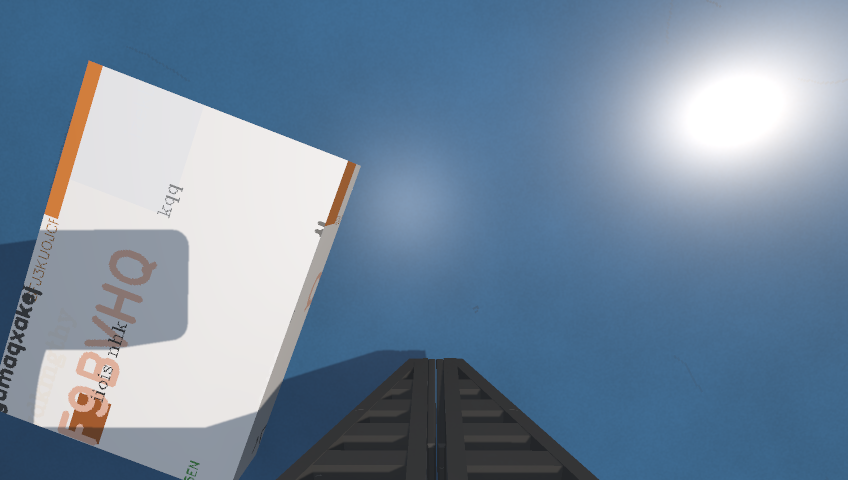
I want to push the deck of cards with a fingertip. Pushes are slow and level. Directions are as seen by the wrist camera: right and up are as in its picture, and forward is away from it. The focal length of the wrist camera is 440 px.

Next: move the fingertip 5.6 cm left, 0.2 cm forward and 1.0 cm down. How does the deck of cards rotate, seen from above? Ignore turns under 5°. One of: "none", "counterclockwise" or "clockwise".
clockwise

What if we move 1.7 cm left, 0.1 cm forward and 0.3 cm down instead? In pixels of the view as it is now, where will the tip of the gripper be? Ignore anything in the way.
(367, 394)

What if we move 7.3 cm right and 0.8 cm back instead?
(753, 395)

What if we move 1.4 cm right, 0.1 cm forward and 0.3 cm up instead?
(492, 371)

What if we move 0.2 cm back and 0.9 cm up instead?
(436, 350)
